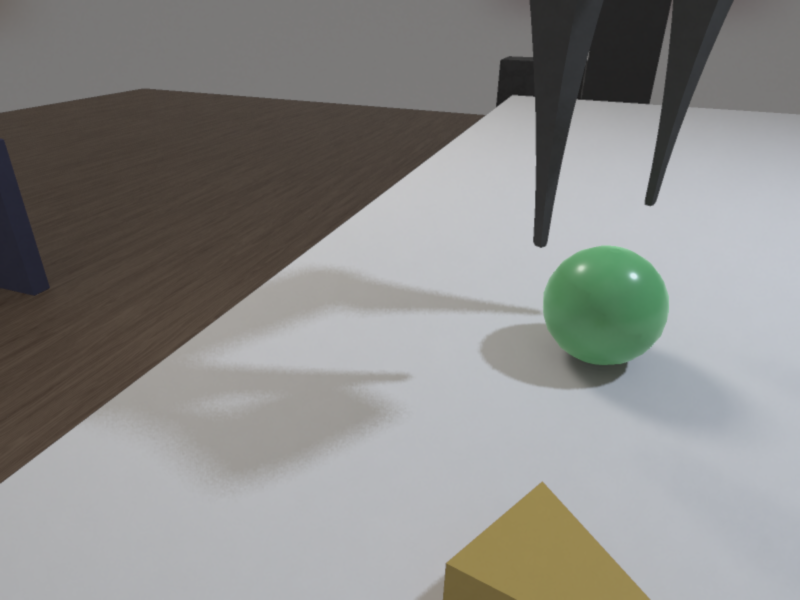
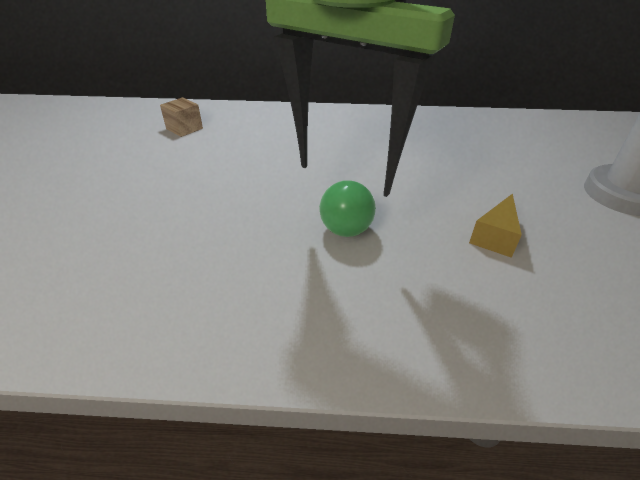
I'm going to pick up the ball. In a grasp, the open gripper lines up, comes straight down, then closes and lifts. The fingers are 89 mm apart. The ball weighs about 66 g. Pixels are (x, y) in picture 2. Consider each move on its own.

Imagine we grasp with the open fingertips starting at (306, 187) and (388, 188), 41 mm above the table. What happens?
It slips out as the fingers close.

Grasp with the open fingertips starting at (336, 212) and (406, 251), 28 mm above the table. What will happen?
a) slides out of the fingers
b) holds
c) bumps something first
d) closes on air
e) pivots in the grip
c

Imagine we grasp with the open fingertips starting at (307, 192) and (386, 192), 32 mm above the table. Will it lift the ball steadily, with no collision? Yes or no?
No

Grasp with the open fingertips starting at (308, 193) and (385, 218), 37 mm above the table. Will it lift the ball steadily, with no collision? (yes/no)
yes

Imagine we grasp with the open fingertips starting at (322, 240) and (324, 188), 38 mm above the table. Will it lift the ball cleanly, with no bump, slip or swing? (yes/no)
no

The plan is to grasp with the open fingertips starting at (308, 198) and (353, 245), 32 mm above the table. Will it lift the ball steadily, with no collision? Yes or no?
No

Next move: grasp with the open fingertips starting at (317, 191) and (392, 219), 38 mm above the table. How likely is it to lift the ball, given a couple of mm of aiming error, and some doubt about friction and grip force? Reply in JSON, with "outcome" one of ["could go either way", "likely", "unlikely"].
{"outcome": "could go either way"}
